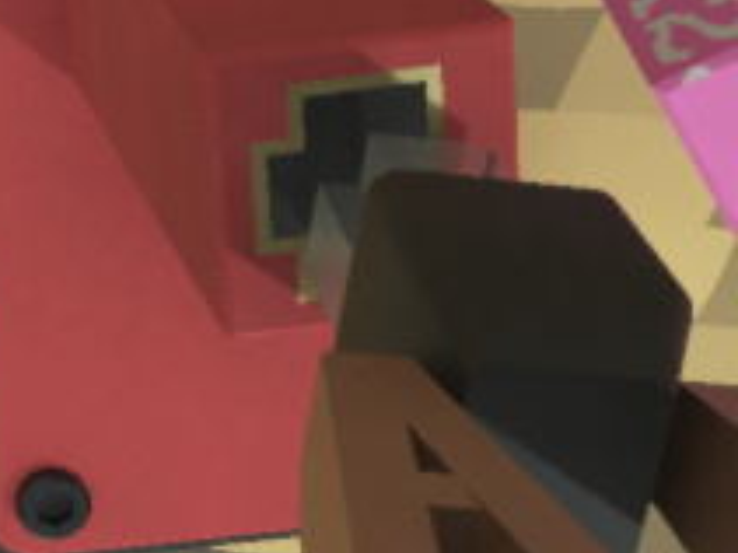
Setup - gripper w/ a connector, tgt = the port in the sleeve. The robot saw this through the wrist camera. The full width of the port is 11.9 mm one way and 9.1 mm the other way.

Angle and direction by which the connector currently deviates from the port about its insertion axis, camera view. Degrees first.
13° clockwise
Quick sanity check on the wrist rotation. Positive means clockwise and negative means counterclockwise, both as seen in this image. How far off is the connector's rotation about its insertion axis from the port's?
13°
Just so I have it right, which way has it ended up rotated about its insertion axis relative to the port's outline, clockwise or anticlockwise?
Clockwise
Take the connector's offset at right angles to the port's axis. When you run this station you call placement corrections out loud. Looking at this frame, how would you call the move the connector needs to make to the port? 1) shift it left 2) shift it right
1
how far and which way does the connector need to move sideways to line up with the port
2 mm left
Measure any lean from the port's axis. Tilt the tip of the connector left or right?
Left
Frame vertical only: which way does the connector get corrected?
Toward the top
